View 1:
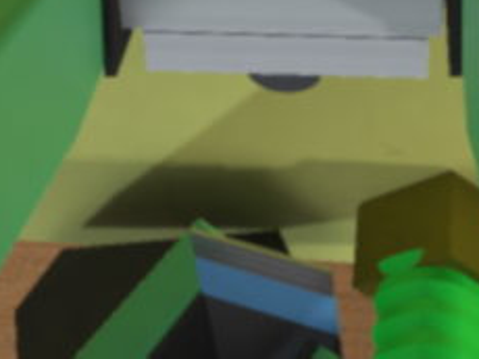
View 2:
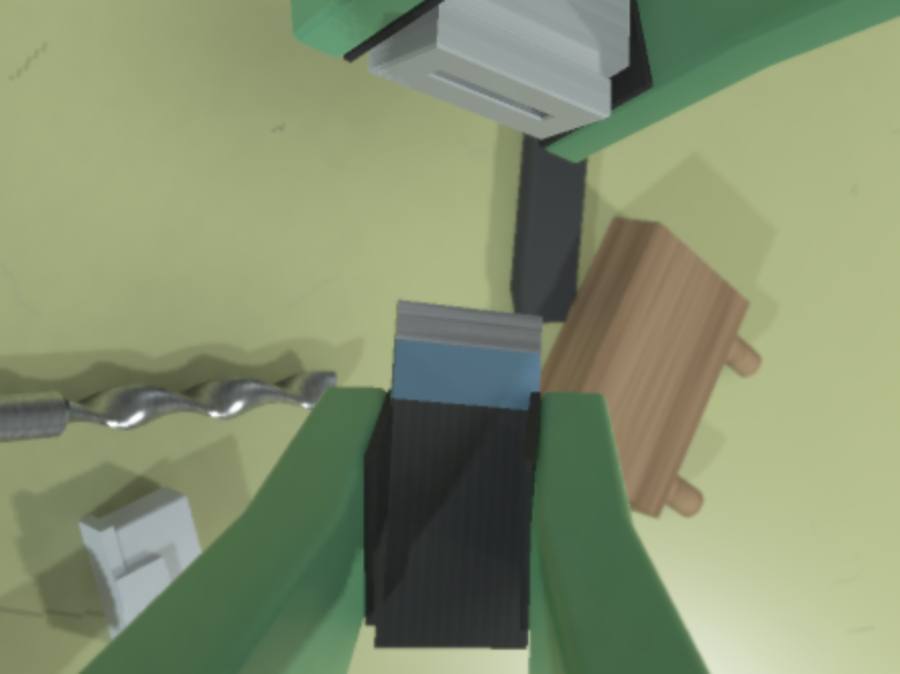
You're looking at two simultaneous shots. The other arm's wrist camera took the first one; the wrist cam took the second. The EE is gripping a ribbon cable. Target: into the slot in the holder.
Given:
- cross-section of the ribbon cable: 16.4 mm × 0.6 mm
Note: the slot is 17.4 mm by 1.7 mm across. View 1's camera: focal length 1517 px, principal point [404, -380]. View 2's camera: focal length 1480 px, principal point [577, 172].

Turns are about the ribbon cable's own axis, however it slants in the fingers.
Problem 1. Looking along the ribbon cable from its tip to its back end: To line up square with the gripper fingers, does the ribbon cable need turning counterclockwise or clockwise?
clockwise
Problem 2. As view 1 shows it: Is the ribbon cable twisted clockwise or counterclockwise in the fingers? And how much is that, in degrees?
counterclockwise, 28 degrees
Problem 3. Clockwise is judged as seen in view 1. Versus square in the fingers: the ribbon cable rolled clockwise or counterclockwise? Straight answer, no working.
counterclockwise
